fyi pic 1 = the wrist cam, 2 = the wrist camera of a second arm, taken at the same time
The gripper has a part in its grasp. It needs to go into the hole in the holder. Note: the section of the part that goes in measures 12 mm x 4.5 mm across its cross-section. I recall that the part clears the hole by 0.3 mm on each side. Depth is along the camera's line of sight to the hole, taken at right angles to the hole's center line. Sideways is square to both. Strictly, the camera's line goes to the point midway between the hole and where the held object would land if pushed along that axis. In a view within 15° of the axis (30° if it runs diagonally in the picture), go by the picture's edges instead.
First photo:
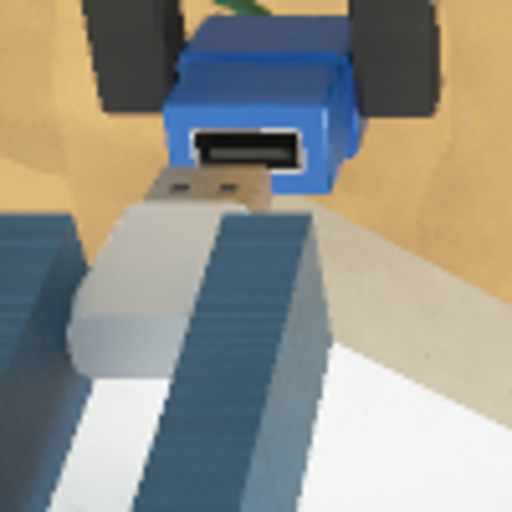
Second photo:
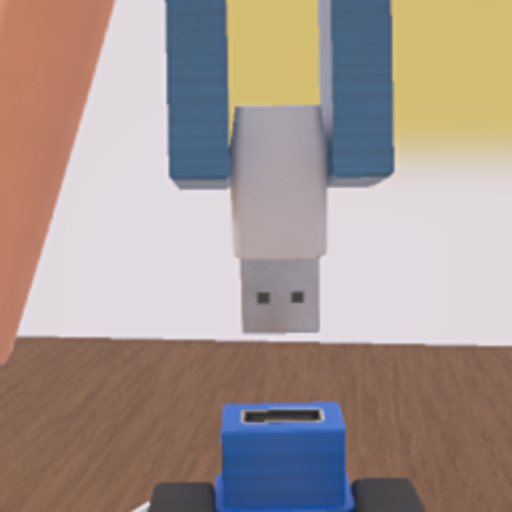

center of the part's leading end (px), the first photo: (218, 182)
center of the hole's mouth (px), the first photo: (247, 150)
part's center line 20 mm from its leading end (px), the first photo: (174, 271)
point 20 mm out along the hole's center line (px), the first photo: (210, 228)
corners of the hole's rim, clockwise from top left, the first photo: (193, 130), (297, 132), (301, 170), (198, 168)
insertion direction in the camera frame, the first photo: [0.00, -0.47, 0.88]
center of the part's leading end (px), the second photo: (280, 329)
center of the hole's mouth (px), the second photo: (282, 415)
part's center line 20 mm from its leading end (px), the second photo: (278, 202)
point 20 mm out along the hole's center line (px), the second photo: (280, 297)
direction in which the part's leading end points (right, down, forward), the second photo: [0.02, 0.98, 0.21]
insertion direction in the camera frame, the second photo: [0.02, 0.98, 0.21]
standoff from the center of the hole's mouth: 16 mm
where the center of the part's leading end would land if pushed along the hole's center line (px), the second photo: (281, 424)
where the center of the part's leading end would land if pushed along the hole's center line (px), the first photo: (247, 124)
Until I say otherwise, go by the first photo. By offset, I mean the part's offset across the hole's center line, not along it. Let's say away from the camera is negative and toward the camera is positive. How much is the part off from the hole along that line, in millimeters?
+3 mm
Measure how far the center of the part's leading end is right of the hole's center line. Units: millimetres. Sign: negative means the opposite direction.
-1
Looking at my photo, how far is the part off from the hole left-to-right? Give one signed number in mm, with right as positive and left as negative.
-1 mm
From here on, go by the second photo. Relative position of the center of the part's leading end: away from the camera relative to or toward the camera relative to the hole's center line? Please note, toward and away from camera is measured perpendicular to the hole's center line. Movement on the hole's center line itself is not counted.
toward
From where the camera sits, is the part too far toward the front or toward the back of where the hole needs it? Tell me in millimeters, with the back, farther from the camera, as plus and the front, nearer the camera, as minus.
-4 mm
